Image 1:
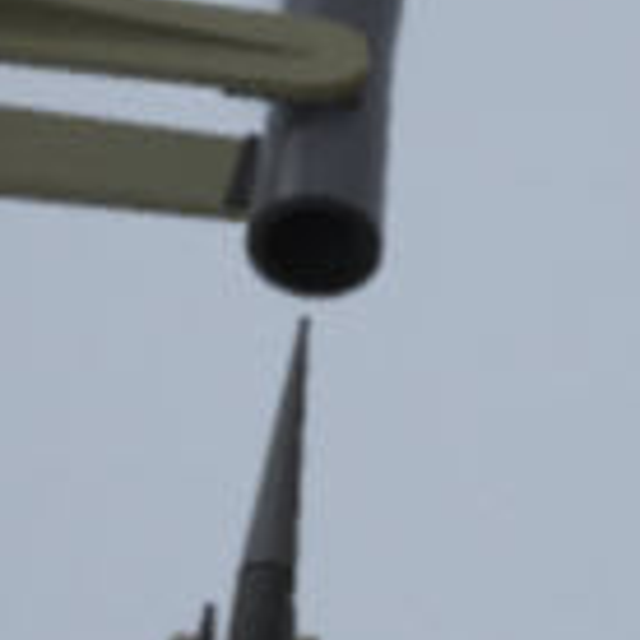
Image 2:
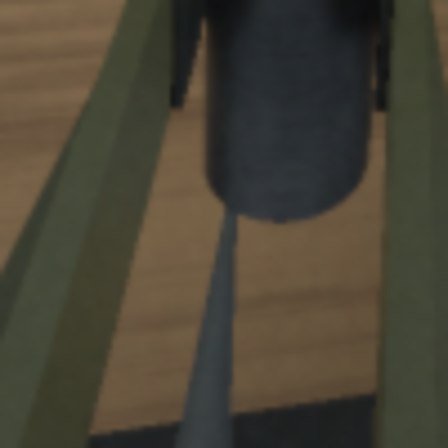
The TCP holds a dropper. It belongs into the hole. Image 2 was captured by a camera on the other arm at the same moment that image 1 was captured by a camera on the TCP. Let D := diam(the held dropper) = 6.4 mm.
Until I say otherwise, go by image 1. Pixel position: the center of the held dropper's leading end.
(304, 319)
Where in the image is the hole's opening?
(314, 248)
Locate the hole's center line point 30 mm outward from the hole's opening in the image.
(294, 423)
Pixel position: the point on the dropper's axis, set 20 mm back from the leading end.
(286, 446)
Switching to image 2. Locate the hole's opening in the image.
(287, 153)
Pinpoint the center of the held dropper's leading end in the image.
(231, 207)
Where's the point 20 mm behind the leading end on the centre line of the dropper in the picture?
(215, 344)
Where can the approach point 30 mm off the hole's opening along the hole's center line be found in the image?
(279, 354)
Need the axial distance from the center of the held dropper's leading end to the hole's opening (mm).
7.2
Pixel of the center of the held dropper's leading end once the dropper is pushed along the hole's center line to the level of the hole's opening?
(232, 156)
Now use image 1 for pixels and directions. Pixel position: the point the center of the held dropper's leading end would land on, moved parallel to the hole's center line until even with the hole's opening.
(309, 281)
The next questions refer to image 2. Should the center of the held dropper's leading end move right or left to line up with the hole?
right
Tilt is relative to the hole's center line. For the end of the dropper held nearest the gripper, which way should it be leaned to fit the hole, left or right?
right
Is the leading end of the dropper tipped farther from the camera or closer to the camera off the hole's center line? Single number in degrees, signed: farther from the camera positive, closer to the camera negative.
1
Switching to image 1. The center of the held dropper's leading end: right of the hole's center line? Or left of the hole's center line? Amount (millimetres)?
0.1 mm left
